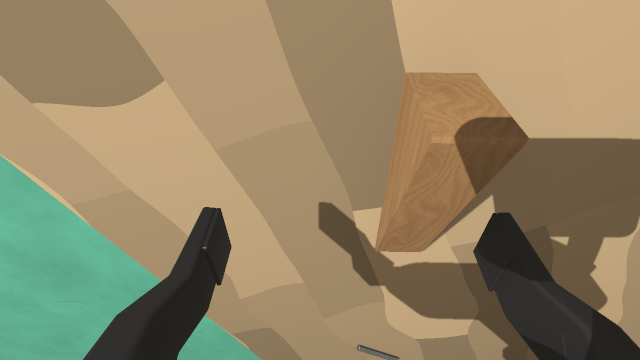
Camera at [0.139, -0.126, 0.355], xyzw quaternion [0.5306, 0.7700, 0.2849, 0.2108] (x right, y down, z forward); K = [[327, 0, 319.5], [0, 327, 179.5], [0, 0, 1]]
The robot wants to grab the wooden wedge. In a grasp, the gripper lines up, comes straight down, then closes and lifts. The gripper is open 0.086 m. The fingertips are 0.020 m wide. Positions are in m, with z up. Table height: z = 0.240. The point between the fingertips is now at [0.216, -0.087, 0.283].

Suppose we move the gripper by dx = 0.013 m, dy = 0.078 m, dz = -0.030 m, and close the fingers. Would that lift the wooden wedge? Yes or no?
No

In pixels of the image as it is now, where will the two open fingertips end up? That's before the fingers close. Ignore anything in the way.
[396, 235] and [575, 239]
